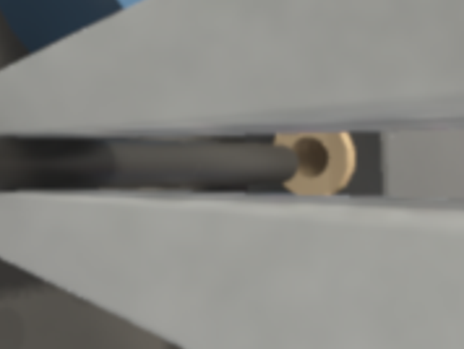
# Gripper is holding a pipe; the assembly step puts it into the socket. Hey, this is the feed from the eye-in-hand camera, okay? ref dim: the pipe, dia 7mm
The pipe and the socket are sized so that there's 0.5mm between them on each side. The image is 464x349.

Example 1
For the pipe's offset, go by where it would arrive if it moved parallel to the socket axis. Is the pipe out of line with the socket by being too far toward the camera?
Yes
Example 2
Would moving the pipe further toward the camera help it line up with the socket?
No
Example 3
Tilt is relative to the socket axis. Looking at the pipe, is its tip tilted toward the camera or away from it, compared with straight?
away
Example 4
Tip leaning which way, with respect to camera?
Away from the camera.
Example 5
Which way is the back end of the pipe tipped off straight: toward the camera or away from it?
The back end is tipped toward the camera.
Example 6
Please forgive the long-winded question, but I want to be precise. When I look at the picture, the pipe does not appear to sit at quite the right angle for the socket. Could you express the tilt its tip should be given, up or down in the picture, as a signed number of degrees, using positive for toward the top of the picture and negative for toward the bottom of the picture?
+4°
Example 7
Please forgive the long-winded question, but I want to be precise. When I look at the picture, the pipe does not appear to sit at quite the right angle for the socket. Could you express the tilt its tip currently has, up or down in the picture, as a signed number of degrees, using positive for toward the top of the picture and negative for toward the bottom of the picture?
-4°
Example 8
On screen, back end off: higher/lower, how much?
Higher, 4°
